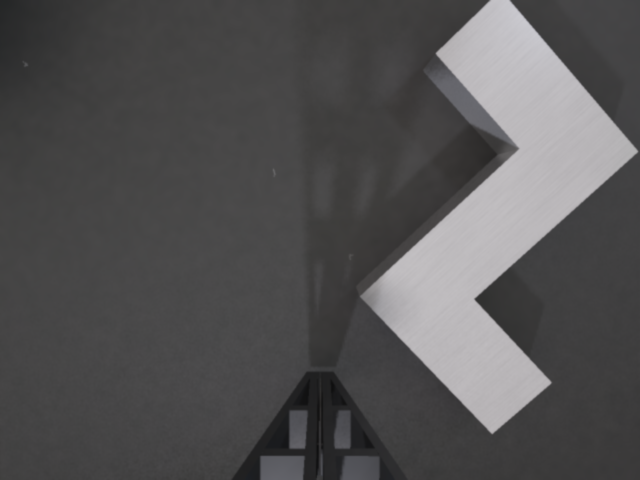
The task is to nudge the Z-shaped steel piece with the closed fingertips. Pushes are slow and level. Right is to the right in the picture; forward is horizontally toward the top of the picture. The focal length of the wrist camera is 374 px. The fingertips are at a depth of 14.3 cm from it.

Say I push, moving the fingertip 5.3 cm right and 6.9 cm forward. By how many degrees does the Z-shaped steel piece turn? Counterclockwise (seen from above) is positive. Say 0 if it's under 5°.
-10
